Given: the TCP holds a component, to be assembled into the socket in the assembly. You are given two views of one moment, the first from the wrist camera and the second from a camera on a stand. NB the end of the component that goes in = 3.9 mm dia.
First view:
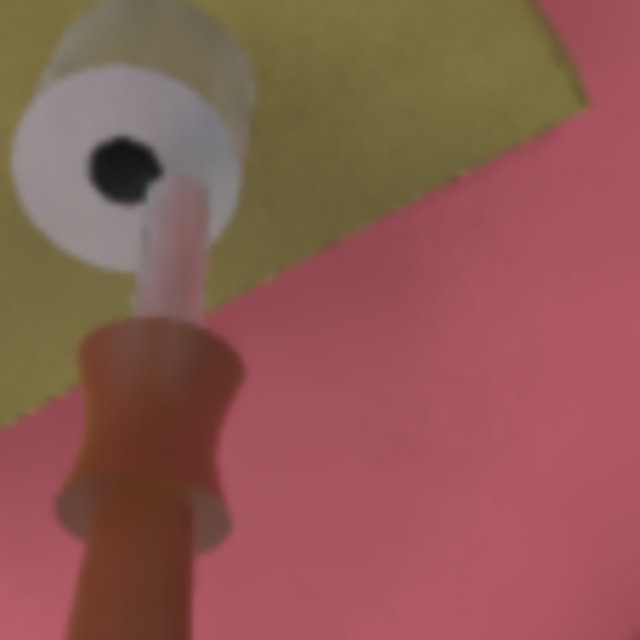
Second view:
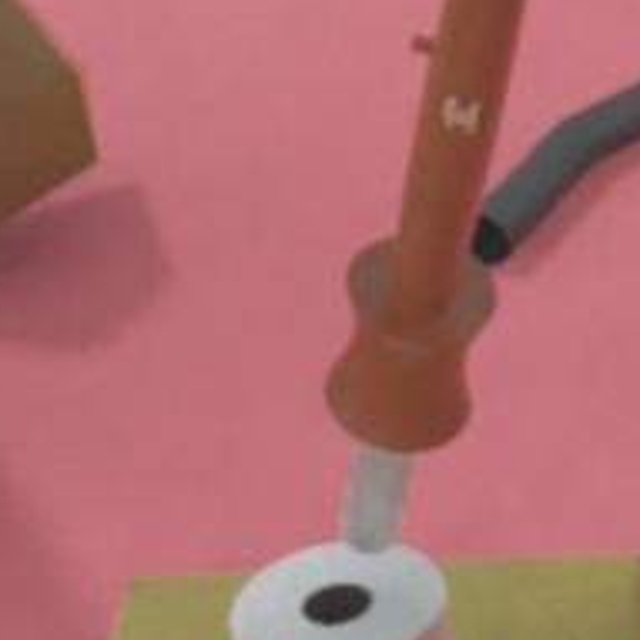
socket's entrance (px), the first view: [125, 171]
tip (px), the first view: [179, 195]
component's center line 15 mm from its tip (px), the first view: [156, 402]
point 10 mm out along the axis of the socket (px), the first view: [101, 245]
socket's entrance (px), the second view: [337, 604]
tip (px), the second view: [368, 532]
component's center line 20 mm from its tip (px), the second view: [415, 315]
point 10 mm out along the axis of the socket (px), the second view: [313, 472]
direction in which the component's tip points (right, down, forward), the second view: [-0.16, 0.80, 0.57]
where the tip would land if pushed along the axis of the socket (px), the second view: [375, 574]
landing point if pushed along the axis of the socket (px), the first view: [185, 172]
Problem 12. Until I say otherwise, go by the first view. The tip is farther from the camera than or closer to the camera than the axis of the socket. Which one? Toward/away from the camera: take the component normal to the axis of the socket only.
closer
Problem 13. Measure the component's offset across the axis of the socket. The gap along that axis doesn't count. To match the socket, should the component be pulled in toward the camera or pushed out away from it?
Pushed out
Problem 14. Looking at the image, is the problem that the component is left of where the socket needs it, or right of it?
It's right of it.
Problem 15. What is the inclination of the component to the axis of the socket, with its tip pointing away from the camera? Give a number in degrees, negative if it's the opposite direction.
-22.1
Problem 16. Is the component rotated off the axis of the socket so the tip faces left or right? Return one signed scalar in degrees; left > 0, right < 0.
6.5
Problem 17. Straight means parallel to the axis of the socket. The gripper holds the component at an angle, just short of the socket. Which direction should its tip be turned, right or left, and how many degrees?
Right, 6.5 degrees
